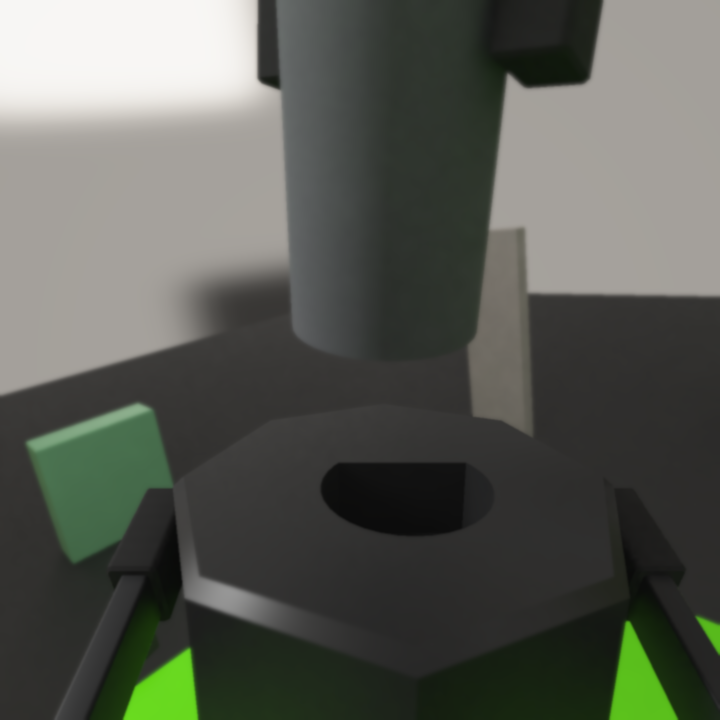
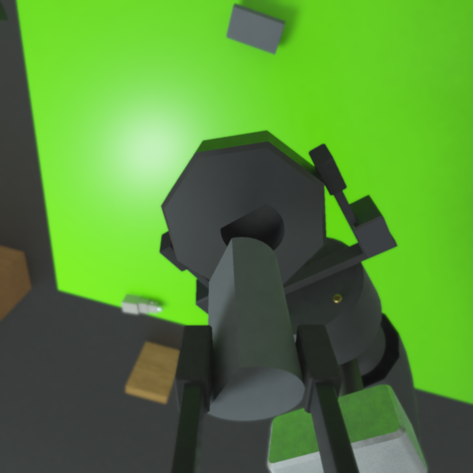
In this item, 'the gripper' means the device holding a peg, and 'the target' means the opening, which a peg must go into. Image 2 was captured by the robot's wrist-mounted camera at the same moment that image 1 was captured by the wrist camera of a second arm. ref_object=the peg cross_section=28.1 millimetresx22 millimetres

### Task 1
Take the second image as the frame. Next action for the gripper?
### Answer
Swing the peg's tail end 6 degrees left and 8 degrees to the near side, pivoting on its tip. Turn it 35 degrees clockwise, as seen from its tail end. Shift the peg 4.2 mm right and 0.8 mm to the near side. Then push it straight in.
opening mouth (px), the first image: (406, 485)
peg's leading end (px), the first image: (384, 322)
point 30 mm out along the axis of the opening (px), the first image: (411, 304)
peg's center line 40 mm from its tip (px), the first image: (394, 11)
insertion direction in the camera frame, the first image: [0.00, 0.97, 0.26]
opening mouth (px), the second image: (252, 230)
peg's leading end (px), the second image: (239, 266)
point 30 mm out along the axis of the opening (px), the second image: (251, 270)
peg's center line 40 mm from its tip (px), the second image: (247, 366)
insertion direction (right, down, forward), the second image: [0.06, -0.50, 0.87]
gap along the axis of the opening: 26.9 mm
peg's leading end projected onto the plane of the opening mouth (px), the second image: (242, 231)
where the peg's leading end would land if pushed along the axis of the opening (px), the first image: (382, 480)
